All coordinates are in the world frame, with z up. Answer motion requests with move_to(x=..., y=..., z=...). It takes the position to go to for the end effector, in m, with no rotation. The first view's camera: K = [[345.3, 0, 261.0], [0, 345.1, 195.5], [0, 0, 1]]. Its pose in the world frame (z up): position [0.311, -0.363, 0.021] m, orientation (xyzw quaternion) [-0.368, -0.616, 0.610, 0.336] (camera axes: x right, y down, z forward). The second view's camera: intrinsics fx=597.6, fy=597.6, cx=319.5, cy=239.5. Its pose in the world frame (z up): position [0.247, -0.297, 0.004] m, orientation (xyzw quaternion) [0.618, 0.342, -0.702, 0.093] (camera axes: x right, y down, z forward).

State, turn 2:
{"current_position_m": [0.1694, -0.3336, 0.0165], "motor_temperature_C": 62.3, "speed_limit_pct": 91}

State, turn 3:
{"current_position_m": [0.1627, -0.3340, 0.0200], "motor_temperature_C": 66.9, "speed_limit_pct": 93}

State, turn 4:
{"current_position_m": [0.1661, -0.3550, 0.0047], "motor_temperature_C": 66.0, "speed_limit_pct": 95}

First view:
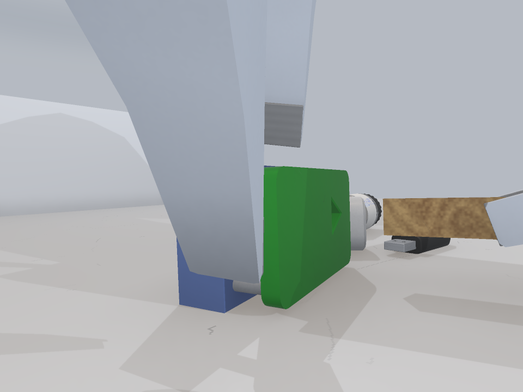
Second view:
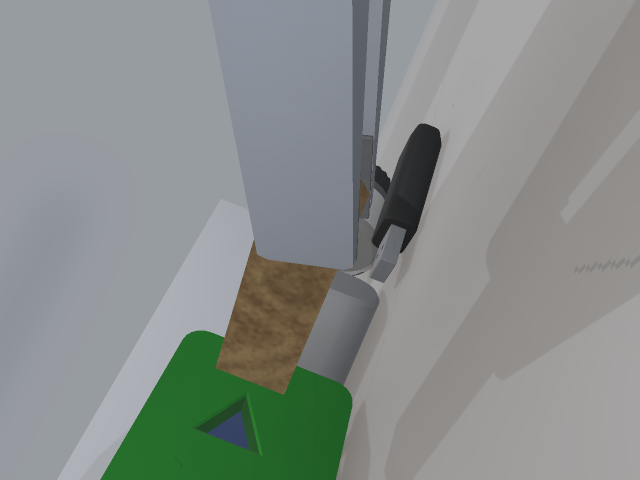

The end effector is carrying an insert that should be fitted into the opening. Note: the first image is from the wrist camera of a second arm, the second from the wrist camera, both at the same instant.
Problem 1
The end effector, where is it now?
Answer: [0.1661, -0.3550, 0.0047]
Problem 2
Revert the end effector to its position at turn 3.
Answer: move_to(x=0.1627, y=-0.3340, z=0.0200)
